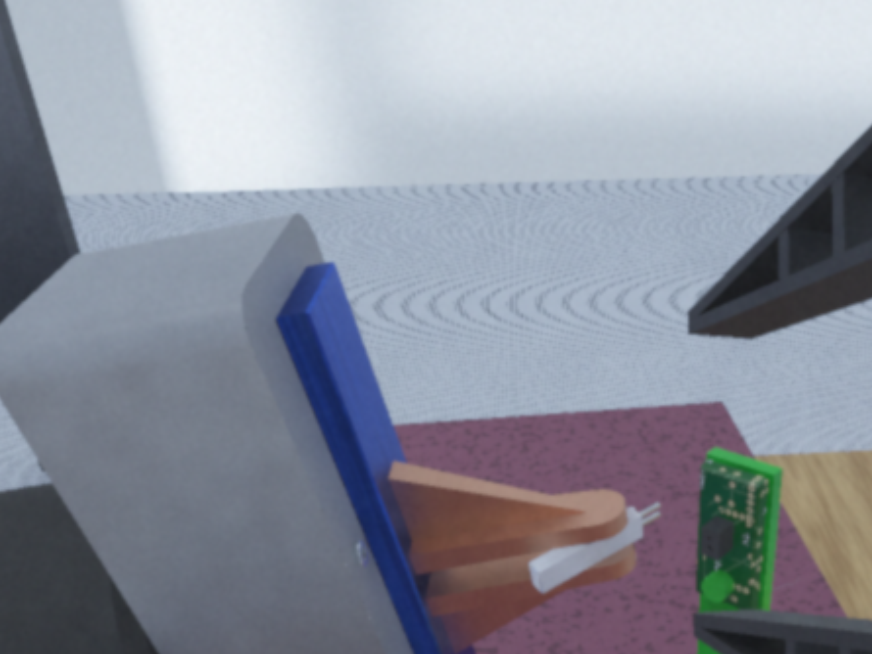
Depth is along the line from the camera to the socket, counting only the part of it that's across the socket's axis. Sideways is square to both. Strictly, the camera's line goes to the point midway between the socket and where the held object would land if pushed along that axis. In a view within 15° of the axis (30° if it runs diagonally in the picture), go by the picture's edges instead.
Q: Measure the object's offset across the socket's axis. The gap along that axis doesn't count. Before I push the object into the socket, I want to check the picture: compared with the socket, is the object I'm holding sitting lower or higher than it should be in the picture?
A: higher
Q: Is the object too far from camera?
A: No
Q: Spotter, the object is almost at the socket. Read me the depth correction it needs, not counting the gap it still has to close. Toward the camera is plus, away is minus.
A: -16.1 mm
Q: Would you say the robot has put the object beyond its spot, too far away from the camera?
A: No
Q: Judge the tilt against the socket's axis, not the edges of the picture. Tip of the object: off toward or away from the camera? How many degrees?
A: Toward, 21°
